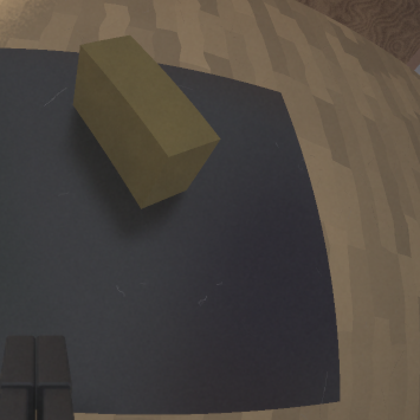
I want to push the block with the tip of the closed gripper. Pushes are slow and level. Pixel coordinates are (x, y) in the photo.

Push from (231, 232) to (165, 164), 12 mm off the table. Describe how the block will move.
It slides along with almost no turn.
